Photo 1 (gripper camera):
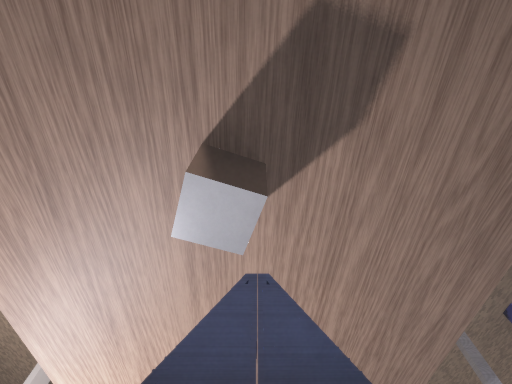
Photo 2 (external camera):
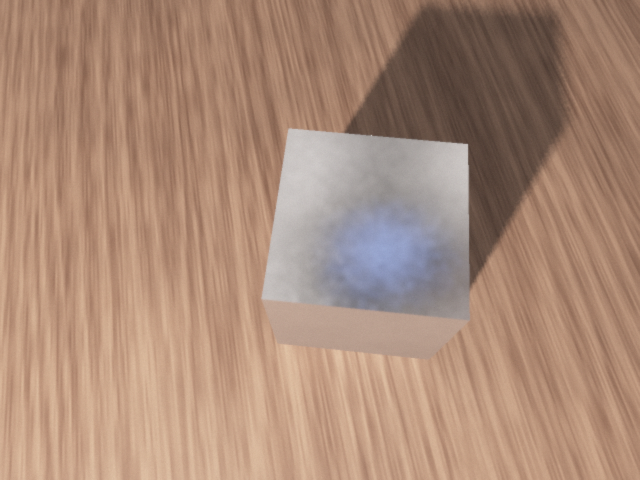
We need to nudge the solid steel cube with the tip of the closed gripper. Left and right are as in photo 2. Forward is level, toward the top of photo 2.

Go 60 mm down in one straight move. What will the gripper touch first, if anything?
Nothing
